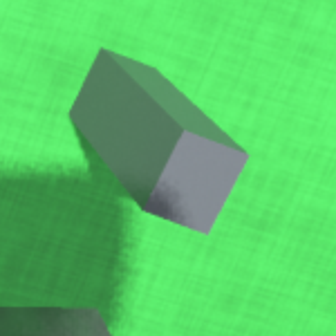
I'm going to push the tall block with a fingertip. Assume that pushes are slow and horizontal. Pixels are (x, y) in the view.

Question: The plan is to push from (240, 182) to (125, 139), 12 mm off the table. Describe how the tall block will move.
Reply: It slides, and turns clockwise by about 35° (seen from above).
